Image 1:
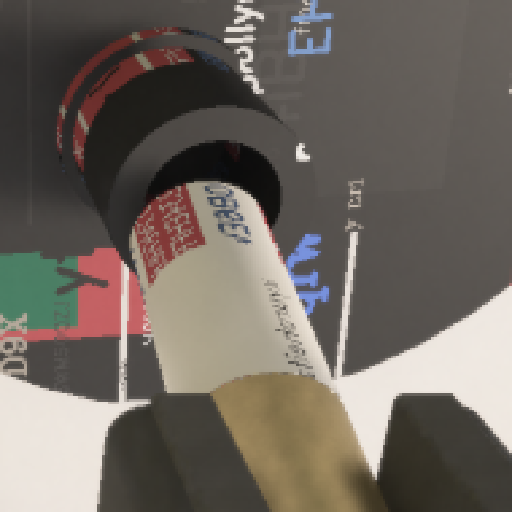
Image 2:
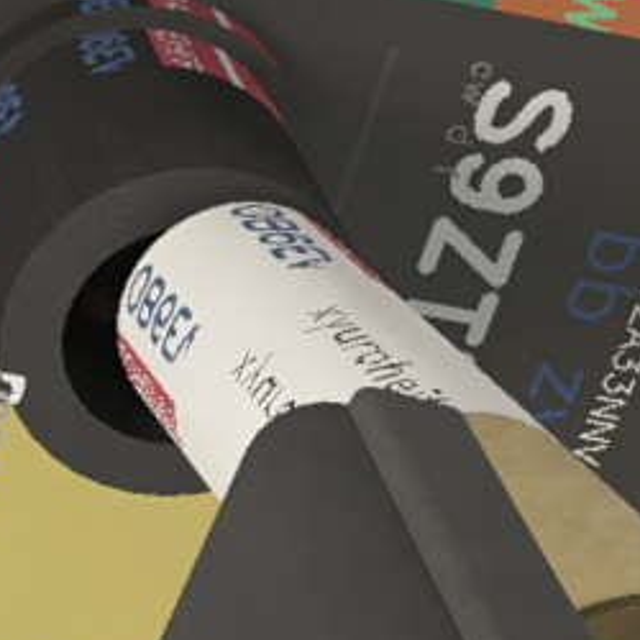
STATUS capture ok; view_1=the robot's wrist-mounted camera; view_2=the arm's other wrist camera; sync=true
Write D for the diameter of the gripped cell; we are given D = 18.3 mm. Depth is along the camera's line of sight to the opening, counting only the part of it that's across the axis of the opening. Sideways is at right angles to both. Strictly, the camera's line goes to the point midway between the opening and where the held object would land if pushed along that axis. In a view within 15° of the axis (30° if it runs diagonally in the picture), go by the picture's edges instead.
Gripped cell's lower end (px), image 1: (197, 237)
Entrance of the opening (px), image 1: (212, 205)
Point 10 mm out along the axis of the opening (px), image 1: (232, 235)
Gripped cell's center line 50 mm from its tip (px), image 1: (282, 489)
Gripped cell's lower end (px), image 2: (236, 316)
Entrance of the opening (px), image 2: (185, 337)
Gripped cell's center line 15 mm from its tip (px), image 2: (303, 390)
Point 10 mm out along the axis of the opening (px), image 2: (211, 402)
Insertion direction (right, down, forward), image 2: [0.00, -0.44, 0.90]
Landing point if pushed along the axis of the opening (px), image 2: (229, 302)
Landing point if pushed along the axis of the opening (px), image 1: (193, 230)

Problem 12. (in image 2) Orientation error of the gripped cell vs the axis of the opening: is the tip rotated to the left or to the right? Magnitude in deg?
Left, 8°

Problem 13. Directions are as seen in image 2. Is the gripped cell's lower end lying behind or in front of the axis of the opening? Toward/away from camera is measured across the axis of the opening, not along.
In front

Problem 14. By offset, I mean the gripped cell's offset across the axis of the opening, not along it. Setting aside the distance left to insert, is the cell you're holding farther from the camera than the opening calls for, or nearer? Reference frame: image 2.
Nearer

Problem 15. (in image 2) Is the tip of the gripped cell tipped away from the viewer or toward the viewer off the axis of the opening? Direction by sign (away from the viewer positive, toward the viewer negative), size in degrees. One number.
5

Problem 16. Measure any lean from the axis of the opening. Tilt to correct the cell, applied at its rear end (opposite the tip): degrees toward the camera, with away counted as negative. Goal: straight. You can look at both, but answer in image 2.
-5°

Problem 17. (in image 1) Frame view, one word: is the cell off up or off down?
down

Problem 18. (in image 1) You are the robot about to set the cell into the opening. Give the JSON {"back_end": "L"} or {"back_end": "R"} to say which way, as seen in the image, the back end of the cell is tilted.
{"back_end": "L"}
